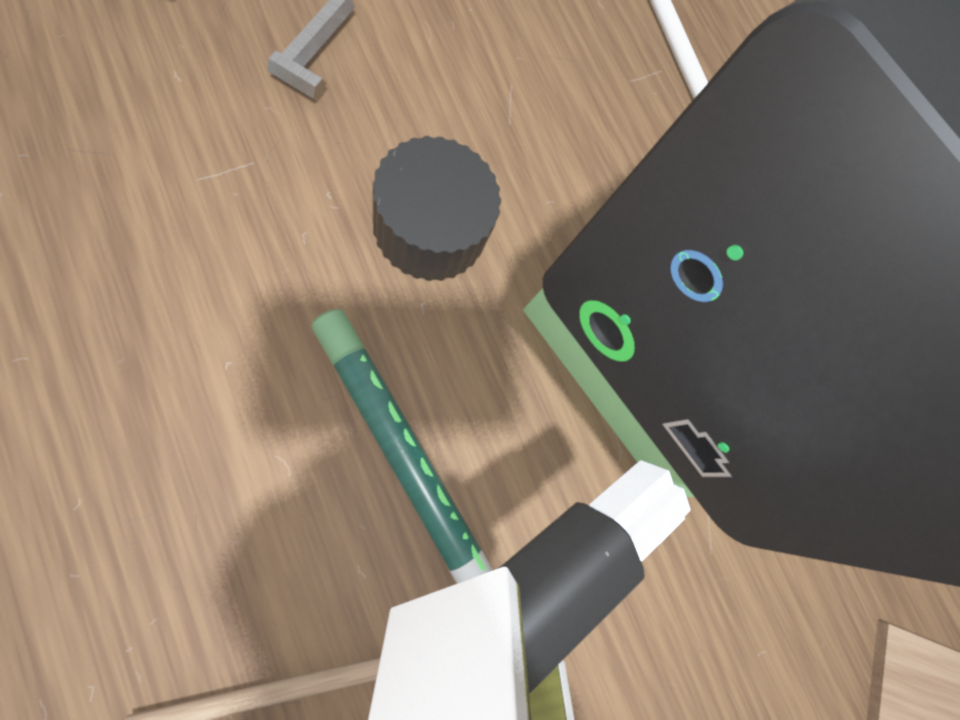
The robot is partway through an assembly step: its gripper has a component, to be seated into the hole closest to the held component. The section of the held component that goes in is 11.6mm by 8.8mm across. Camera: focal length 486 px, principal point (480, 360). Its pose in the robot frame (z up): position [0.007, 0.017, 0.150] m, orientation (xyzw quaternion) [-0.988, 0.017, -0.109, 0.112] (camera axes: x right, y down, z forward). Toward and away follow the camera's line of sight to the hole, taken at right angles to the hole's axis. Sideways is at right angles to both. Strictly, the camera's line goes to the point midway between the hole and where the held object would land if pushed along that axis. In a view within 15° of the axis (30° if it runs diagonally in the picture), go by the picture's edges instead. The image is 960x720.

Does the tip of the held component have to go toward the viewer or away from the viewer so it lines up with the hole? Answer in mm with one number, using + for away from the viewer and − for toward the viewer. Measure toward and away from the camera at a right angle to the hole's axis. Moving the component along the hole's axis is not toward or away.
+2

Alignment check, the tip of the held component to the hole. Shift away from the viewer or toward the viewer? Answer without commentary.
away

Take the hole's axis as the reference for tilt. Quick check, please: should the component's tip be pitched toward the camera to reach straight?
Yes

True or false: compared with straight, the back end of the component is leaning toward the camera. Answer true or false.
true

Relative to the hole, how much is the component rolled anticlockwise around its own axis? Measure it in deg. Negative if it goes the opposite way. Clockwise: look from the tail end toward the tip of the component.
-25

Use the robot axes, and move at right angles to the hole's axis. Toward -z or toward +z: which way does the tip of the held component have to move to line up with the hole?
-z

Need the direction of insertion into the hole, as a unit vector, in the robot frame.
[0.83, 0.56, 0.00]

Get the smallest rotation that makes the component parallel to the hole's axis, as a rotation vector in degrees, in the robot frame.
[3, -4, 3]

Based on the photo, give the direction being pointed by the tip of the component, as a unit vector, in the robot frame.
[0.85, 0.52, -0.08]

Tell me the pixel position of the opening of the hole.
(695, 449)

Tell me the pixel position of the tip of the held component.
(663, 488)

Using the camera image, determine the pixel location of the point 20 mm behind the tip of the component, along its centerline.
(590, 555)

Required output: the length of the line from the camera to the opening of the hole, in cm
11.0 cm

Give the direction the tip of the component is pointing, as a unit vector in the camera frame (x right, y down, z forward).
[0.79, -0.49, 0.37]

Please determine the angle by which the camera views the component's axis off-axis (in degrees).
61

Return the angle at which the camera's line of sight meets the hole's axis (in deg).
61

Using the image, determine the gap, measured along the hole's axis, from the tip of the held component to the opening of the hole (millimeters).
12

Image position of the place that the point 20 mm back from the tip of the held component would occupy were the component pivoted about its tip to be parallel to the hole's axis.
(589, 558)

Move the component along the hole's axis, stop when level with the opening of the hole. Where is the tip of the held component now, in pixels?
(703, 449)
